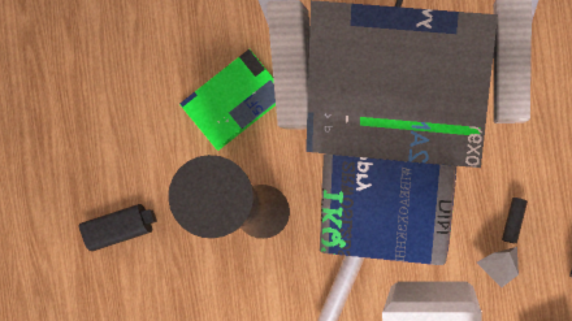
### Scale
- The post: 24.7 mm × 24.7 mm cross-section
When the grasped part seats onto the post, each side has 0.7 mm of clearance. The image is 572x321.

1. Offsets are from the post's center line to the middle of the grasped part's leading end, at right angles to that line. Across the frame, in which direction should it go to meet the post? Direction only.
right
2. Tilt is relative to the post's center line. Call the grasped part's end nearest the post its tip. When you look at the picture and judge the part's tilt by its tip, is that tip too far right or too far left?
The tip is too far left.
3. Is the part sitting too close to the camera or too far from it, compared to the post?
Too far
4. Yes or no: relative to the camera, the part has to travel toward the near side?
Yes
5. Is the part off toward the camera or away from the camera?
away from the camera
